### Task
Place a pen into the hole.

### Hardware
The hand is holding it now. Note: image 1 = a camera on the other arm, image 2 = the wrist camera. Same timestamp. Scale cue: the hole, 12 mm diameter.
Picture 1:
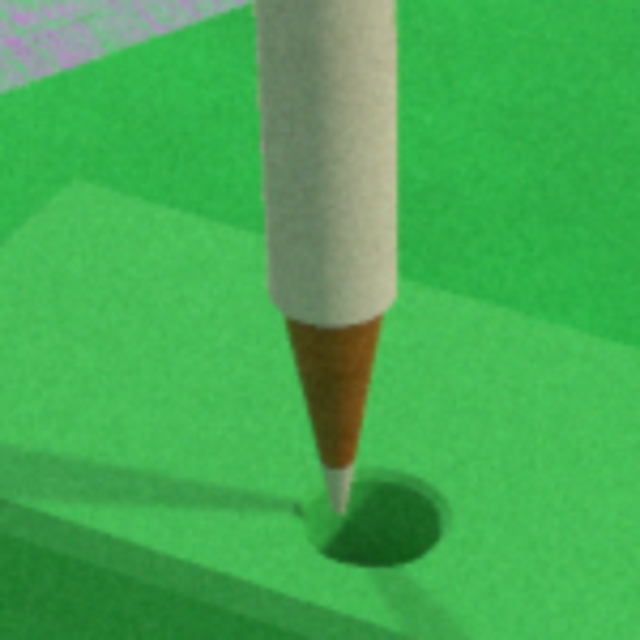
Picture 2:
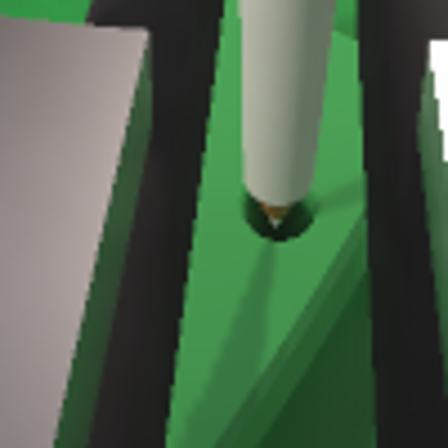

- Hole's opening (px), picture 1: [372, 516]
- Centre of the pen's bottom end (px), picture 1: [338, 510]
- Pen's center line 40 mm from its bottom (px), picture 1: [327, 97]
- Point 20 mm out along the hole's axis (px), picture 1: [377, 322]
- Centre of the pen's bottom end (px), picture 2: [275, 222]
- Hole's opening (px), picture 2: [279, 207]
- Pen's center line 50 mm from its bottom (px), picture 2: [282, 97]
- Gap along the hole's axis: 0.2 mm
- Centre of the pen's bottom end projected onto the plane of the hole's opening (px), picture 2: [275, 223]
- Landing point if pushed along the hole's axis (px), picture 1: [338, 512]

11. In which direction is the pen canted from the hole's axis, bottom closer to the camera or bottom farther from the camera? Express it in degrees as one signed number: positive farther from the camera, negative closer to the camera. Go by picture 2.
2

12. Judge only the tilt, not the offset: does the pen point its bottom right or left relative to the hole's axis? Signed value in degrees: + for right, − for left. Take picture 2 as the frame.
0

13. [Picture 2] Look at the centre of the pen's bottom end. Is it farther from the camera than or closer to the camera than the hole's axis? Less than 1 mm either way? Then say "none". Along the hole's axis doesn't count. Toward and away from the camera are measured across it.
Closer

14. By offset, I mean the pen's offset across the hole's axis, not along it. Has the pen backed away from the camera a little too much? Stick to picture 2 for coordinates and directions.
No

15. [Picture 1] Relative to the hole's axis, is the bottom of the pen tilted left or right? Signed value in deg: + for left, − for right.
-2

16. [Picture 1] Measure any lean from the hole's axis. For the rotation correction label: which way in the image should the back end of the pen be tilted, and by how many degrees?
Right, 2°

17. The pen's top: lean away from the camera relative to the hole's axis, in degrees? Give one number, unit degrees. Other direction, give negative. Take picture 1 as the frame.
-1
